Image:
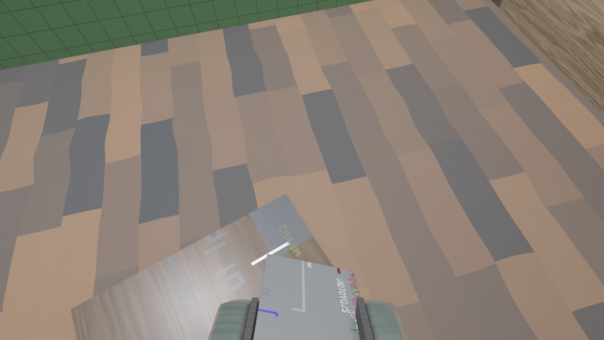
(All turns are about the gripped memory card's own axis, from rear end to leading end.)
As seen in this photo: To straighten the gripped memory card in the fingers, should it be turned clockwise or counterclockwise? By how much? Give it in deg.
counterclockwise, 13°
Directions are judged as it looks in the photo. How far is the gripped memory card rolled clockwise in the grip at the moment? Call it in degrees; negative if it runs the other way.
13
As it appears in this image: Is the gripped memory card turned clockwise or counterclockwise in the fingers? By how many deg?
clockwise, 13°
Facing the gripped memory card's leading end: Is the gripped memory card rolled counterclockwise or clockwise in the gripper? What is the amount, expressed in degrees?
counterclockwise, 13°
